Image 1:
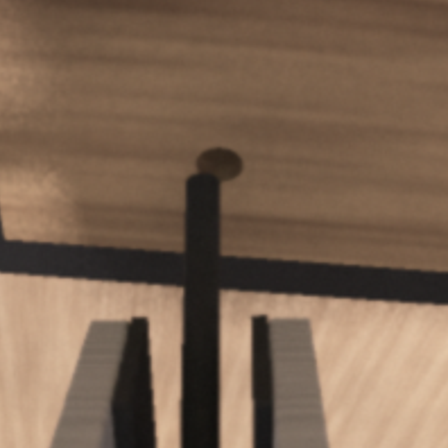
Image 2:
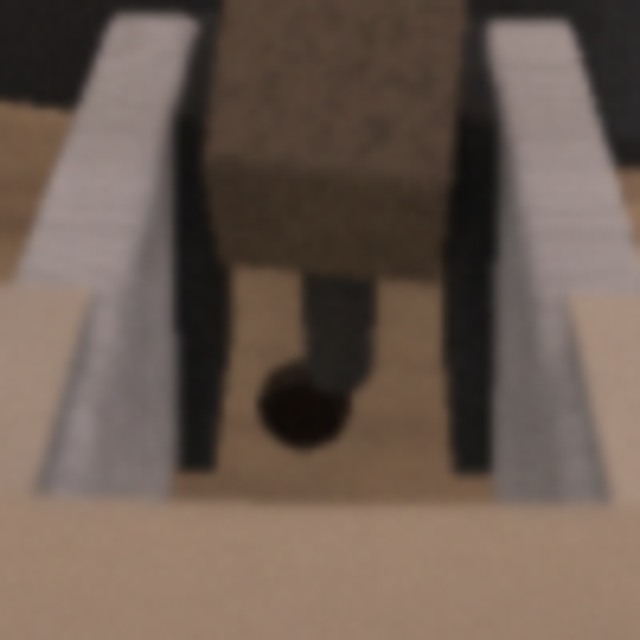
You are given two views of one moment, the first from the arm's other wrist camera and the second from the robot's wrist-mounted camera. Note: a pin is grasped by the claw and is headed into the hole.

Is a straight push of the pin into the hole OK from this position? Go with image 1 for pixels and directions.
No. Swing the pin's tail end 3° left and 9° closer to the camera, pivoting on its leading end. Move the pin 2.1 mm right and 3.3 mm closer to the camera. Then push it straight in.
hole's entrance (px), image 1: (219, 164)
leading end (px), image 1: (203, 183)
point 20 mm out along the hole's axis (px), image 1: (211, 276)
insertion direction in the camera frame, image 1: [0.03, -0.76, 0.65]
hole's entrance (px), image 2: (304, 404)
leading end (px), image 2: (339, 361)
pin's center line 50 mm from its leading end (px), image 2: (338, 128)
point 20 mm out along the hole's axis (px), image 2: (312, 379)
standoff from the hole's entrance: 0.5 mm
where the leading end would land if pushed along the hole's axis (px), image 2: (339, 362)
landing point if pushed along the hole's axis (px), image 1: (203, 180)
